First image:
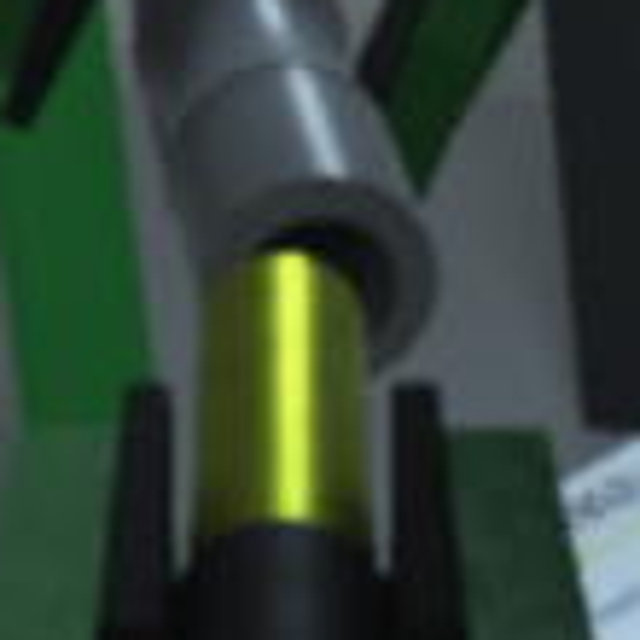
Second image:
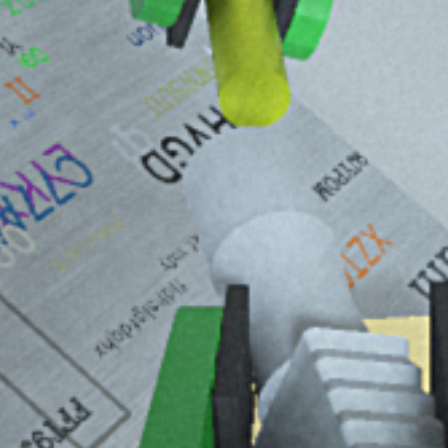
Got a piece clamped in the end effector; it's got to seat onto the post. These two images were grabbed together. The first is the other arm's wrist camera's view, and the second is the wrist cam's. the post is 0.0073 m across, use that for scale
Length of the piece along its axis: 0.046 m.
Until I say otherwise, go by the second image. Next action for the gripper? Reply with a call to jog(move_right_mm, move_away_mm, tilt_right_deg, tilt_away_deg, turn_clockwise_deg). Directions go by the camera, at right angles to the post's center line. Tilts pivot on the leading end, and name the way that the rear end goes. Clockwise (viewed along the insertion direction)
jog(2.7, -1.2, -8, -1, 0)
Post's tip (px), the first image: x=281, y=332
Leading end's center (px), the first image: x=319, y=289
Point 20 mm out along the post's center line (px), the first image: x=280, y=168
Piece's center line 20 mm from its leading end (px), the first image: x=264, y=123
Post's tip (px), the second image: x=255, y=99
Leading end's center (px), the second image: x=240, y=174
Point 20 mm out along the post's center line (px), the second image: x=277, y=225
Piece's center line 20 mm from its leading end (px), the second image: x=294, y=310
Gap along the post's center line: 10.2 mm
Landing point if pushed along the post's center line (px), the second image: x=230, y=113
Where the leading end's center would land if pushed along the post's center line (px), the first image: x=322, y=379
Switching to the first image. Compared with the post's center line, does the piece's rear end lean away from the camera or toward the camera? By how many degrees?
3° toward
